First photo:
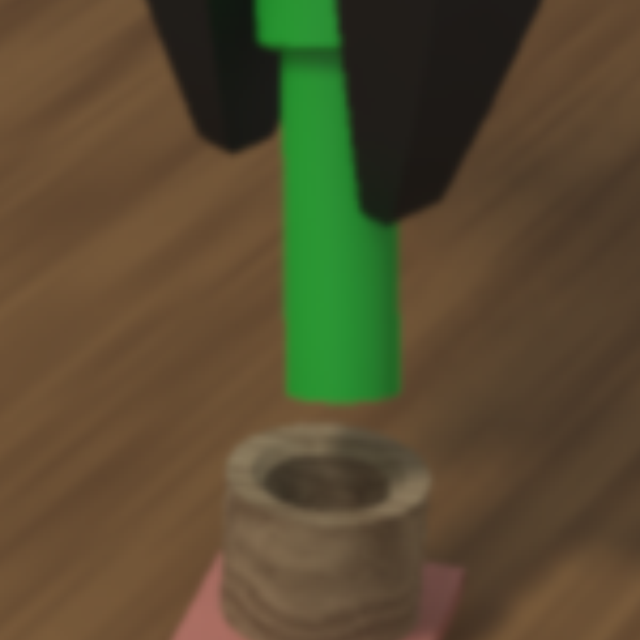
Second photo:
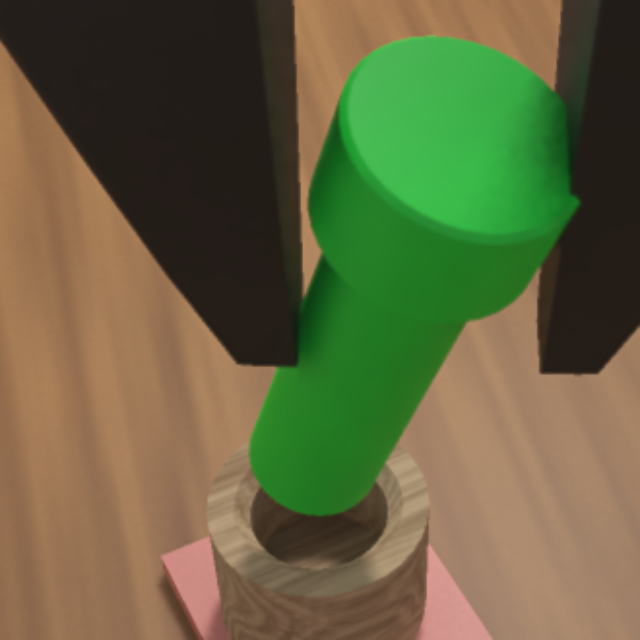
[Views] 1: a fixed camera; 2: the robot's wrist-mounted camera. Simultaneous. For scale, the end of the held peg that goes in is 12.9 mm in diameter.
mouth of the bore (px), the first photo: (328, 473)
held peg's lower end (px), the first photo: (343, 392)
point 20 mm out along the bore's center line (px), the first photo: (338, 315)
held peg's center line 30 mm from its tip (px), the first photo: (340, 124)
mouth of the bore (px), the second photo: (318, 503)
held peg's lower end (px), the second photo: (314, 455)
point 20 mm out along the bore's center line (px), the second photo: (310, 373)
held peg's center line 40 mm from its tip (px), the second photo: (429, 215)
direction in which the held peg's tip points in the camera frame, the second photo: [-0.33, 0.48, 0.81]
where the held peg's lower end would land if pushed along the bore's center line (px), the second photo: (318, 515)
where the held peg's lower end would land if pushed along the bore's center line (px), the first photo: (338, 468)
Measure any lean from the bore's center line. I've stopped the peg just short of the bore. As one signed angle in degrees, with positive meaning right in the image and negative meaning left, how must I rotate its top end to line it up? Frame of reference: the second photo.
-14°
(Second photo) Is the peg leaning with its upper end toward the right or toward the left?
Its upper end is leaning toward the right.
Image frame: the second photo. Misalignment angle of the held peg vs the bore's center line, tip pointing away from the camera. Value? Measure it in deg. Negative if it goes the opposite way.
13
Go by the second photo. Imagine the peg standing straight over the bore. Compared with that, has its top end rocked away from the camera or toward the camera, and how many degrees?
Toward the camera, 13 degrees.
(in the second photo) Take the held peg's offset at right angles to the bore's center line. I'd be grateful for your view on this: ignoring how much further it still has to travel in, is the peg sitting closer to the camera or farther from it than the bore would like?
closer
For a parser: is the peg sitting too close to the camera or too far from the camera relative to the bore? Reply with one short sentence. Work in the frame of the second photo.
It is too close to the camera.
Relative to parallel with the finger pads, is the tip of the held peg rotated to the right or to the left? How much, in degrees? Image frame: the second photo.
left, 15 deg
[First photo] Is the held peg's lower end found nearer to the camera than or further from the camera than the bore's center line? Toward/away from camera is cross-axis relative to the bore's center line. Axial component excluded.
further
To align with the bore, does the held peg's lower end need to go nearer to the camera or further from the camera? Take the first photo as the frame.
nearer
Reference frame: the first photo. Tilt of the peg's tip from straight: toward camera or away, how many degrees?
Toward, 18°
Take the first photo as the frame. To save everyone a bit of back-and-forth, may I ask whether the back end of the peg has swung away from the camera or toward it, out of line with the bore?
Away
